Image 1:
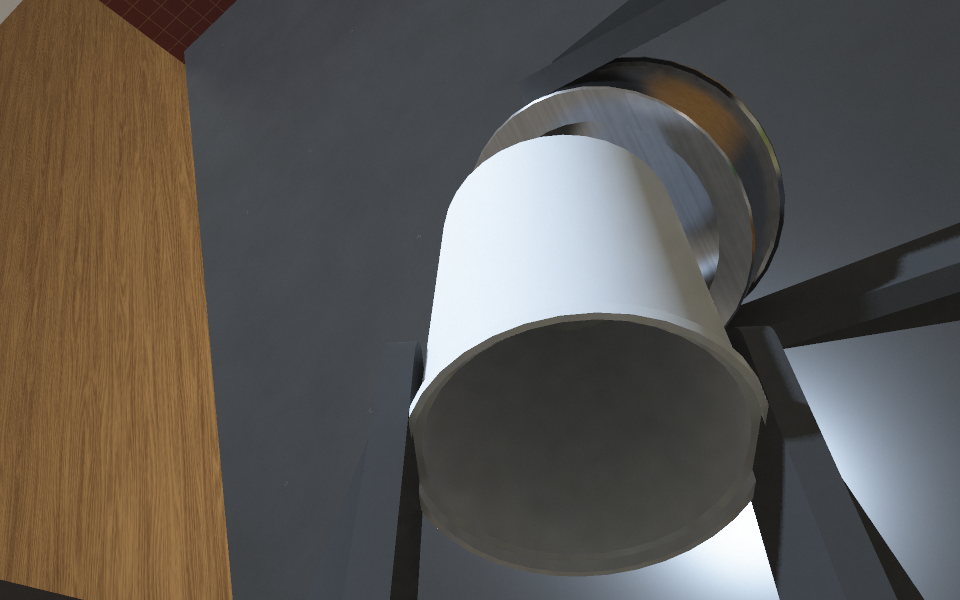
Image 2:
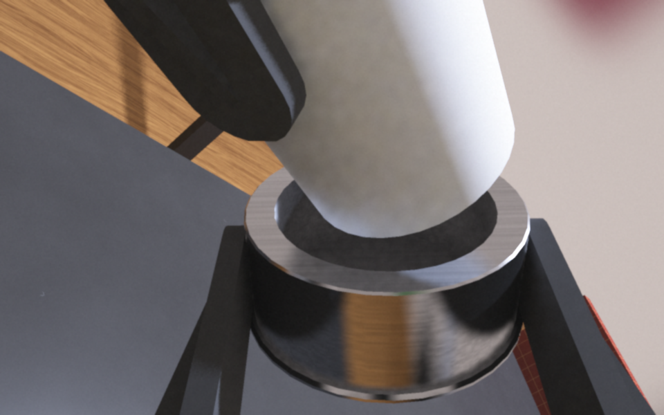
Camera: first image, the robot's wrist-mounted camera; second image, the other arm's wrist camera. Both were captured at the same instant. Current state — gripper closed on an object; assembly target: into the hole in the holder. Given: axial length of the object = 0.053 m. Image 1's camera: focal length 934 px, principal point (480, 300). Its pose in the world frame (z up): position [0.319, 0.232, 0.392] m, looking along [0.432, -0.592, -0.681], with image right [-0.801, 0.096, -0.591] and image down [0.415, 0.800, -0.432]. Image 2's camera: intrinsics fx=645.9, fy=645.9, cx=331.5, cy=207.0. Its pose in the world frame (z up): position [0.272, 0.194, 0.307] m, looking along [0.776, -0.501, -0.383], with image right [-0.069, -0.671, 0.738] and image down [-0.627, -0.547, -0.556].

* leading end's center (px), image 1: (559, 240)
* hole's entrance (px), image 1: (600, 238)
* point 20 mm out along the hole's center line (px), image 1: (562, 276)
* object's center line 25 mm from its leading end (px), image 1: (570, 327)
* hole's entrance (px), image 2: (384, 205)
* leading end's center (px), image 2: (406, 152)
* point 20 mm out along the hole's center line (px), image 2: (386, 111)
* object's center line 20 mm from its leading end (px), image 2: (367, 73)
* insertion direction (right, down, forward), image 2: [0.03, 0.86, 0.52]
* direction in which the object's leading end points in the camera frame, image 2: [0.41, 0.62, 0.67]
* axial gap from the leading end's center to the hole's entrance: 10.5 mm
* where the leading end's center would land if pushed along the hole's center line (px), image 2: (405, 198)
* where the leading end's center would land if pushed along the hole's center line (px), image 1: (579, 222)
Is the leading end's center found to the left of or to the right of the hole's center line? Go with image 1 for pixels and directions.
left
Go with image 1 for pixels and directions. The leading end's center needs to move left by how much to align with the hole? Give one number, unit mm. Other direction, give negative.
-4.2
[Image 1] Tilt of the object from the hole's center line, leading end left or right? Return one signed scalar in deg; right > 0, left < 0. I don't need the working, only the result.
-24
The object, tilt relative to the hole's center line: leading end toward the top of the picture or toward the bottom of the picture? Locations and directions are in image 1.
up
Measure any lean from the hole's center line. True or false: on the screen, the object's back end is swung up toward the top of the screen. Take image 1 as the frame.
False
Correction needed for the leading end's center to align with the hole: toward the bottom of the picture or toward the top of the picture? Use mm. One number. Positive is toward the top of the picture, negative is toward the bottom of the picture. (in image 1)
-2.5
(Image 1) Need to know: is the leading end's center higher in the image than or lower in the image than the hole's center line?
higher
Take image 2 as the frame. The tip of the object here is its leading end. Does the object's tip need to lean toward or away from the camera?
It needs to lean toward the camera.
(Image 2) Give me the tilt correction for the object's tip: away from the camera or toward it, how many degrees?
Toward the camera, 18°
